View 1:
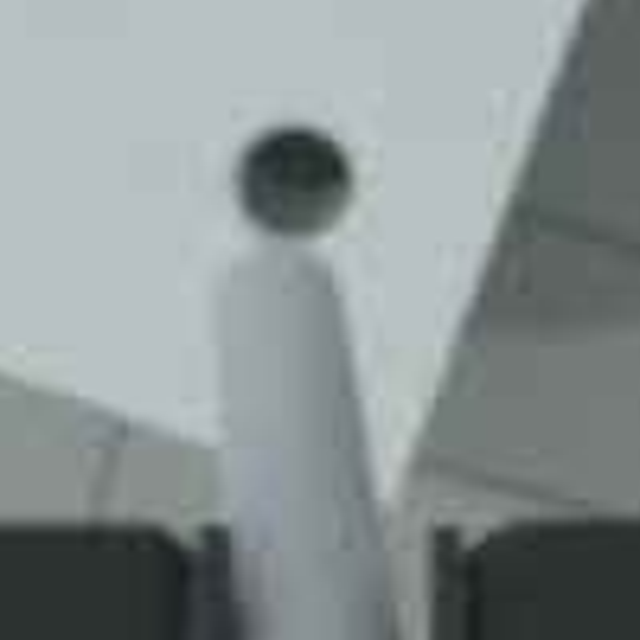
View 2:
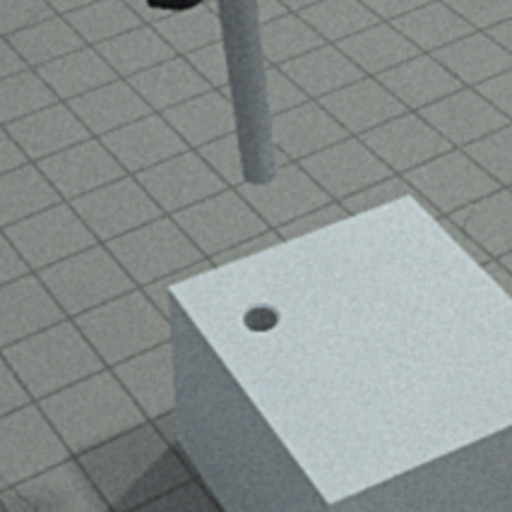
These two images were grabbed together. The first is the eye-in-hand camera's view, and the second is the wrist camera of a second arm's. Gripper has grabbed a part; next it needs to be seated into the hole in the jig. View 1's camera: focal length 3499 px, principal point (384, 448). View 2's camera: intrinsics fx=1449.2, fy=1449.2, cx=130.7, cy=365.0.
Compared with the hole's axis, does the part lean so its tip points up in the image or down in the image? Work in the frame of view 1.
up

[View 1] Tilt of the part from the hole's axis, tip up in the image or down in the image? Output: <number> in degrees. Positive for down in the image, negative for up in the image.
-5

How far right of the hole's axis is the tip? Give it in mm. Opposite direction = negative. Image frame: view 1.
0

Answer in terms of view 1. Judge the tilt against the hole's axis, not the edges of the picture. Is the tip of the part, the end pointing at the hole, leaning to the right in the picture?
No
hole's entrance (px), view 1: (296, 185)
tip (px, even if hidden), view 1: (277, 302)
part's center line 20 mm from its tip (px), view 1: (292, 435)
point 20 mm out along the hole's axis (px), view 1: (286, 248)
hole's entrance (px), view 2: (260, 317)
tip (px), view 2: (261, 176)
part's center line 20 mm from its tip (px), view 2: (248, 81)
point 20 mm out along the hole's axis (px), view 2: (260, 239)
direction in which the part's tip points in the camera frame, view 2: [0.17, 0.69, 0.71]
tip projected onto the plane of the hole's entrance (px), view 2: (260, 317)
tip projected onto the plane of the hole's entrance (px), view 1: (296, 184)

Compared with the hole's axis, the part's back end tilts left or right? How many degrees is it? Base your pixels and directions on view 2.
6° left

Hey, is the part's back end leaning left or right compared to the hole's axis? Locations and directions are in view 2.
left
